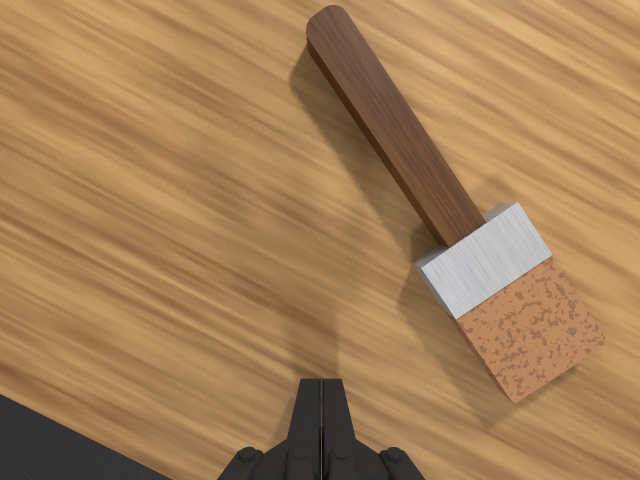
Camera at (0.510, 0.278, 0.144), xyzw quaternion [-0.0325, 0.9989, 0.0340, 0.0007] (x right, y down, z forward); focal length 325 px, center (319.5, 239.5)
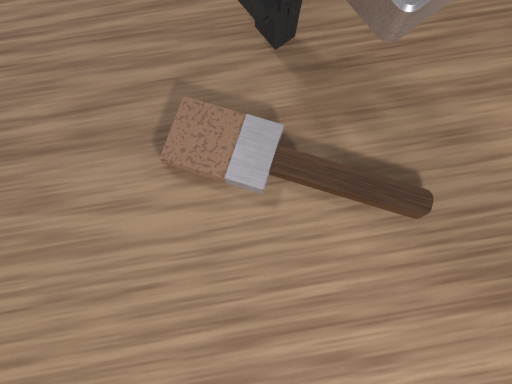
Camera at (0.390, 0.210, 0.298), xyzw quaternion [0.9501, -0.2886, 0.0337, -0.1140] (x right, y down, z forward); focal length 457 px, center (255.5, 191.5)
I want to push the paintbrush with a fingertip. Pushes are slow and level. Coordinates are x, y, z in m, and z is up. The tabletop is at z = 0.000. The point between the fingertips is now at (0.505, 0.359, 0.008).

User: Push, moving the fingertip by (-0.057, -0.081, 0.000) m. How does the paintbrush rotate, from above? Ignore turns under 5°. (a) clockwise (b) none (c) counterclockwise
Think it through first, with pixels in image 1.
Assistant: The push goes from (321, 405) to (468, 228).
In image 1, it goes mostly up.
The center of mass is at (462, 235).
The push's line passes through the center of mass.
Pushing up, through the center of mass, slides it with almost no turn.
Answer: b

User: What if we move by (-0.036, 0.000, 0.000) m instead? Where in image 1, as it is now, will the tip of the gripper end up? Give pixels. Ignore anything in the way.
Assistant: (404, 410)
